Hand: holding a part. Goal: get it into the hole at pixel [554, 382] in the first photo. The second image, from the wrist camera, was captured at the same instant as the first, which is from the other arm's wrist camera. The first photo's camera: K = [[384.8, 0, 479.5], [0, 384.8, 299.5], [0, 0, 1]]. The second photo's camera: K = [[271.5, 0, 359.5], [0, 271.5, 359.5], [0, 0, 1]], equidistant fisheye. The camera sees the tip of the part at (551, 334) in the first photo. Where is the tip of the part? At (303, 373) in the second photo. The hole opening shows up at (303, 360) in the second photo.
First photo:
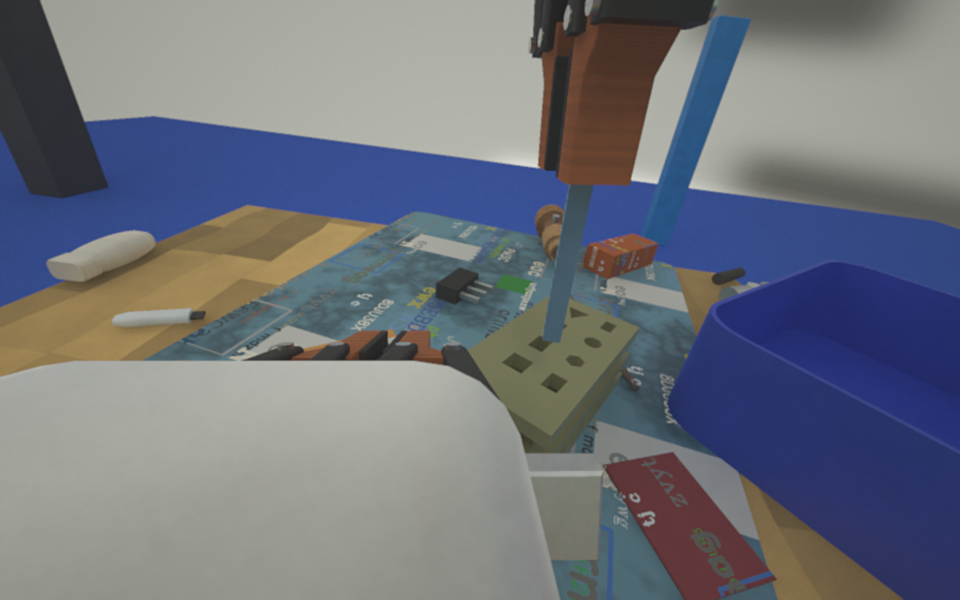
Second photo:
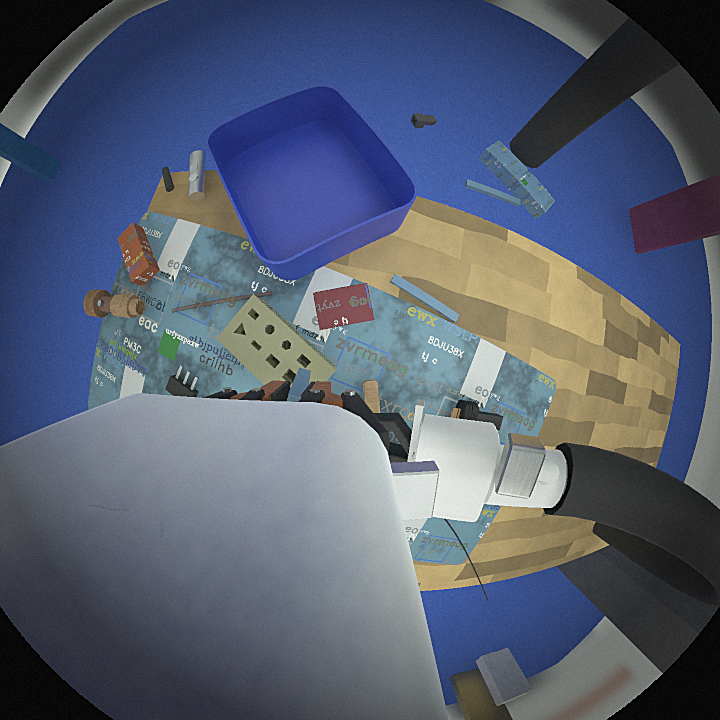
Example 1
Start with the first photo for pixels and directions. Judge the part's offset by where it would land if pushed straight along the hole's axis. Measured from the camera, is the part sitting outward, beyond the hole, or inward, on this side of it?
Inward
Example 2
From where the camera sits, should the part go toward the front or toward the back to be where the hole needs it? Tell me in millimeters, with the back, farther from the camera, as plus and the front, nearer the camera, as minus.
+6.4 mm
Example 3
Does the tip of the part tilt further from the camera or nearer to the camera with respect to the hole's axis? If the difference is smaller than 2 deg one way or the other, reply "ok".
further
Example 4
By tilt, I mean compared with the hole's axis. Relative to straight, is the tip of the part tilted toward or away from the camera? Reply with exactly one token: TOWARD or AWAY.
AWAY
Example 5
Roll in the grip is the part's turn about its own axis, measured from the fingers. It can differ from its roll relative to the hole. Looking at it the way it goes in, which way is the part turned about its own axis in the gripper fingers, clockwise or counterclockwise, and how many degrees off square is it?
16° clockwise
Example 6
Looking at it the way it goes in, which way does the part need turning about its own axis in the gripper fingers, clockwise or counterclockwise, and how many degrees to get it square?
16° counterclockwise
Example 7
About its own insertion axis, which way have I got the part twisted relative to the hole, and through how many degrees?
Counterclockwise, through 26 degrees.
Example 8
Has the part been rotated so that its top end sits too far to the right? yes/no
no
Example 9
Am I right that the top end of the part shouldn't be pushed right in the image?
No
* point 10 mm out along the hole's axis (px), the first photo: (558, 364)
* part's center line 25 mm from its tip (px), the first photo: (562, 280)
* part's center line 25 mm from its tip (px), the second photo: (302, 379)
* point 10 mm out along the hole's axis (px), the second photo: (302, 361)
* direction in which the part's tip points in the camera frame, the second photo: [-0.16, -0.13, 0.98]
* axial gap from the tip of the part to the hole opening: 28.2 mm
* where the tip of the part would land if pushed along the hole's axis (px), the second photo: (307, 369)
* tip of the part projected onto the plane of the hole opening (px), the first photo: (538, 388)
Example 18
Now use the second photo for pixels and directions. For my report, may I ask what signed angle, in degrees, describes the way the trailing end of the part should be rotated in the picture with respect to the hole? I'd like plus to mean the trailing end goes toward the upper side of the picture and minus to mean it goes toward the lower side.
+4°
